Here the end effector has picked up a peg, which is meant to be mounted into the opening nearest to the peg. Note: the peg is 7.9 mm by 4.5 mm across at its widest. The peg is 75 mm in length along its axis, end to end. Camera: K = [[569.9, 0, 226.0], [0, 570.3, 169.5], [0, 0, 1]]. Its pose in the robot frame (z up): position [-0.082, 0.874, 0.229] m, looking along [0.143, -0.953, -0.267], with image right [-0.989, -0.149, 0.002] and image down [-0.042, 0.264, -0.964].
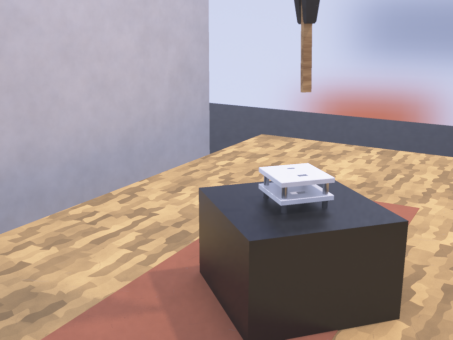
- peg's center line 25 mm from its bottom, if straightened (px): (307, 61)
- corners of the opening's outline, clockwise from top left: (296, 174), (305, 174), (308, 175), (299, 176)
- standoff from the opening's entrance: 71.9 mm
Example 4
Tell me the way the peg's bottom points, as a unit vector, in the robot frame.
[-0.03, 0.07, -1.00]
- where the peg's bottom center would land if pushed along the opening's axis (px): (302, 175)
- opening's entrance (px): (302, 175)
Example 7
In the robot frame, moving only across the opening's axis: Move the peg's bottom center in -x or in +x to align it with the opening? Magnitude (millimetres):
0.2 mm +x
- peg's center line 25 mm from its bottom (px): (306, 61)
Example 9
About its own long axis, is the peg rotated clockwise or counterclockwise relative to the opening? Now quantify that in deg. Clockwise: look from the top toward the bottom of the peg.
Can't tell exactly from this view: probably between 31° clockwise and 18° counterclockwise. I'd look again from closer, or from another side.
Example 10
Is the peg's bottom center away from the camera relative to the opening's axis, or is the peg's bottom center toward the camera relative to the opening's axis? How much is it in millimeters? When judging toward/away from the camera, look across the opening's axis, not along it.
Can't tell exactly from this view: probably between 10.0 mm toward and 3.0 mm away. A closer look or another angle would help.
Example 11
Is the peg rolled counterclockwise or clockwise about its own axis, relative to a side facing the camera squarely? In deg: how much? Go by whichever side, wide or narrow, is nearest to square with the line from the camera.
Can't tell exactly from this view: somewhere between 10° clockwise and 38° counterclockwise. A closer look or another angle would help.
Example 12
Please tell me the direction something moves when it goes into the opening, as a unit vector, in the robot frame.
[0.00, 0.00, -1.00]
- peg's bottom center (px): (305, 92)
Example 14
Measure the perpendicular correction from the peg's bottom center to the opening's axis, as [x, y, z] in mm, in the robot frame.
[0.2, -0.1, 0.0]
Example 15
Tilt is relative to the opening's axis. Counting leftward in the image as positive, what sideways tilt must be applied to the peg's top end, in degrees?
-2°
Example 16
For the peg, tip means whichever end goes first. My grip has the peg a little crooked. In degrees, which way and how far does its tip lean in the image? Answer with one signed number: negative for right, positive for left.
-2°
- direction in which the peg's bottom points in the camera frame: [0.02, 0.98, 0.19]
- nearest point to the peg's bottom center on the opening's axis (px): (305, 92)
